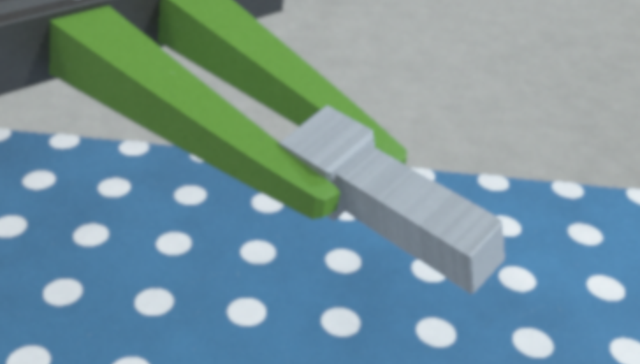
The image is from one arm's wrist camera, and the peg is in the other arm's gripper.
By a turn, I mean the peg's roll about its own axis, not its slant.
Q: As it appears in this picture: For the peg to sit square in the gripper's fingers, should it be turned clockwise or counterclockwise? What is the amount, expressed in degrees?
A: 17° clockwise
